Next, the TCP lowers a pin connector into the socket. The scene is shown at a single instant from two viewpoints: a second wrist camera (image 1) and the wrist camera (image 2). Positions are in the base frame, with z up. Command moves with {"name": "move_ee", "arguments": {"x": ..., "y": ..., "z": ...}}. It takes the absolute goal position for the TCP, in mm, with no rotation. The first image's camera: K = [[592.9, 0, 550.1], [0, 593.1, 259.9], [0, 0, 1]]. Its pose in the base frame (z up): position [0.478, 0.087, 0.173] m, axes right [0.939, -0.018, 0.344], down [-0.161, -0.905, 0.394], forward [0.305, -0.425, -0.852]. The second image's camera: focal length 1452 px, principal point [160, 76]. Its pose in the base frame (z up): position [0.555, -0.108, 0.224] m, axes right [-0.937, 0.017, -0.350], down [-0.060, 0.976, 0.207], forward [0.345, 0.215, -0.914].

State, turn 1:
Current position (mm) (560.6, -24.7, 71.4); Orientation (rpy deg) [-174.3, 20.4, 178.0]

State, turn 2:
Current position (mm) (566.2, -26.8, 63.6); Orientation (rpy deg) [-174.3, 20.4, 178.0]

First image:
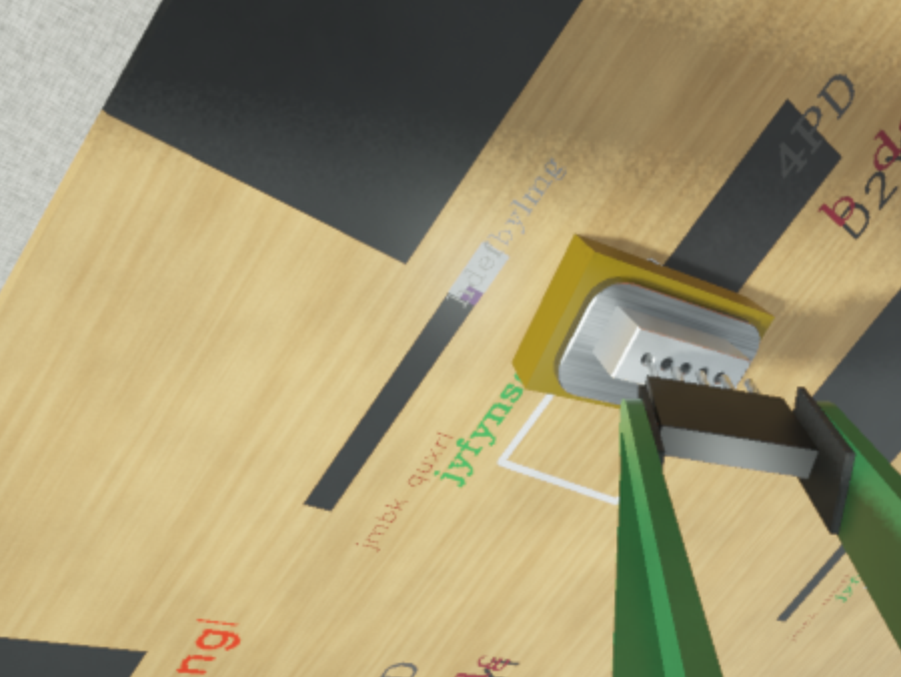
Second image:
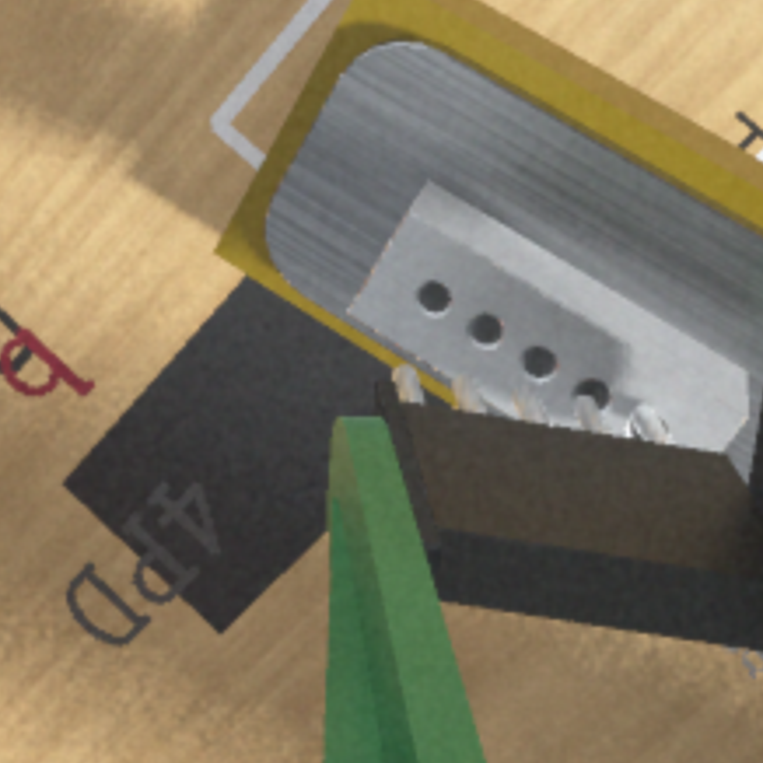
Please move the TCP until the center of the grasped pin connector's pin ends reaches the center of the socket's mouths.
{"name": "move_ee", "arguments": {"x": 565.1, "y": -28.7, "z": 57.1}}

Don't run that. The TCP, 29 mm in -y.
{"name": "move_ee", "arguments": {"x": 566.2, "y": -55.8, "z": 63.6}}
